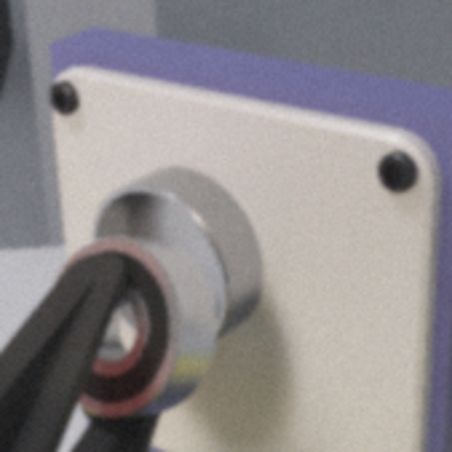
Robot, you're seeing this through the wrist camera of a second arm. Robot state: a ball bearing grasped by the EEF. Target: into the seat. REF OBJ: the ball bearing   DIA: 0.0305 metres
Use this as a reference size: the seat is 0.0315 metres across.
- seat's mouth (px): (156, 271)
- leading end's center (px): (145, 327)
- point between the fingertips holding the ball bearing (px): (124, 327)
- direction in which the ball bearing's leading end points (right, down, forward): [0.68, -0.05, 0.74]
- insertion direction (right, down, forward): [0.69, -0.43, 0.58]
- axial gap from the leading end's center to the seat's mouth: 18 mm
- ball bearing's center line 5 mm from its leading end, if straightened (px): (126, 338)
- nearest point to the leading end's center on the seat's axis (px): (91, 307)
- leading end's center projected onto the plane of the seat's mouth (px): (209, 289)

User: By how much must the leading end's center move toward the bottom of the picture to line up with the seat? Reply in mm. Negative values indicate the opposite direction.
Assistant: -8

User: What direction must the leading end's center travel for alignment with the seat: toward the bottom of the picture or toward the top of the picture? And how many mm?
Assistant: 8 mm up

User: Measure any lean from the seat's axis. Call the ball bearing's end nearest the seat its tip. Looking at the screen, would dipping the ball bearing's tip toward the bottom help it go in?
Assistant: No

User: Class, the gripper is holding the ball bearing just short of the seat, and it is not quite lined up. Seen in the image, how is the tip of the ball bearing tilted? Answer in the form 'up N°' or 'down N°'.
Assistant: down 19.0°

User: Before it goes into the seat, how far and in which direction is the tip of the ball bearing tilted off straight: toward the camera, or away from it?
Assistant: 14.3° away from the camera

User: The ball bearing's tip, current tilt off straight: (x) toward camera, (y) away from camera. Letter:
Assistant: y

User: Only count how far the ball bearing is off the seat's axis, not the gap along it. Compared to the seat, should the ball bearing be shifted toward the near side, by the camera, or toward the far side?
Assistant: Toward the far side, 10 mm.

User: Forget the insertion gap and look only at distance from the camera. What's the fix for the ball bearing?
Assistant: Move it away from the camera.
